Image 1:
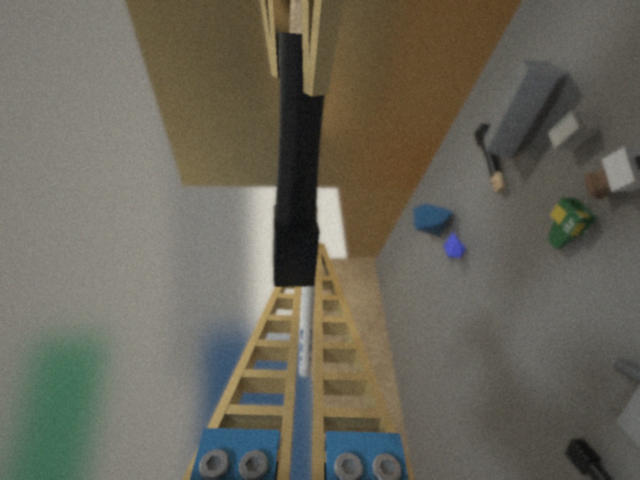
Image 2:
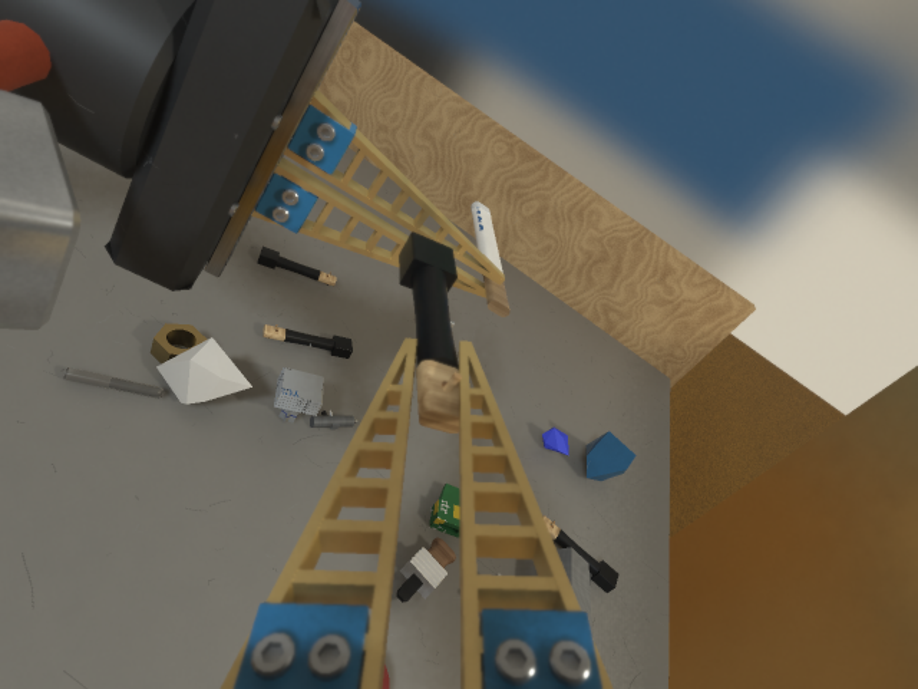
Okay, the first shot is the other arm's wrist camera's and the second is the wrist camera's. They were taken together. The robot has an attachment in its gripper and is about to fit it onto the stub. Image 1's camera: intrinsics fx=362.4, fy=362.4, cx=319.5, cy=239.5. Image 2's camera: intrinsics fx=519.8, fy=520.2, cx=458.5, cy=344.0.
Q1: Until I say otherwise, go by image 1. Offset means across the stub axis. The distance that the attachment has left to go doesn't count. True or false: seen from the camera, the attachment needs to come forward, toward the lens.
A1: False

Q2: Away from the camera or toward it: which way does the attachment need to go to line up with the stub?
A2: away

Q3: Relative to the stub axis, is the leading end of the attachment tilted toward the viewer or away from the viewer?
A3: Toward

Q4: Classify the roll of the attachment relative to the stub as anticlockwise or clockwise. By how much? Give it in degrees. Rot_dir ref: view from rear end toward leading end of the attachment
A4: Anticlockwise, 7°

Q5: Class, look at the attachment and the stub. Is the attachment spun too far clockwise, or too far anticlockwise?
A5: anticlockwise

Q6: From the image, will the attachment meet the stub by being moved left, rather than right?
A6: No

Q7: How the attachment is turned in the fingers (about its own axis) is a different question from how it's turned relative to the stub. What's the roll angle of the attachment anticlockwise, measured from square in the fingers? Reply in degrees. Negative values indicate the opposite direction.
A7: -26

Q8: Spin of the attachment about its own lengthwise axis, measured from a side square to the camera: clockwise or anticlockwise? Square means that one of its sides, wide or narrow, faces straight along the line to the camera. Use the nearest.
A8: Anticlockwise
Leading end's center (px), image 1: (292, 270)
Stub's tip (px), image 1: (311, 210)
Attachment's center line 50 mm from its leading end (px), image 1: (302, 92)
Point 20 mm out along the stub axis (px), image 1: (313, 162)
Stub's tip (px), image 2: (498, 309)
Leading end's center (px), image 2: (425, 252)
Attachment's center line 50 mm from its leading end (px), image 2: (435, 344)
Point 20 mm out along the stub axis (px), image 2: (504, 338)
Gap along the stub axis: 1.6 mm
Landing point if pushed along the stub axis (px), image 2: (425, 250)
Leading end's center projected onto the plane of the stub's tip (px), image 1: (292, 274)

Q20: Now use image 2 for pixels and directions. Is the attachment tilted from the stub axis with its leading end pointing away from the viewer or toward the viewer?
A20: Toward

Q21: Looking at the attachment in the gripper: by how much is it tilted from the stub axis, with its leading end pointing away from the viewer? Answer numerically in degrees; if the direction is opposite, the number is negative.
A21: -5

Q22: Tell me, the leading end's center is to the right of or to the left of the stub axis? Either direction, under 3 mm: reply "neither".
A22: Left

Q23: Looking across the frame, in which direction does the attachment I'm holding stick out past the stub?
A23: To the left.
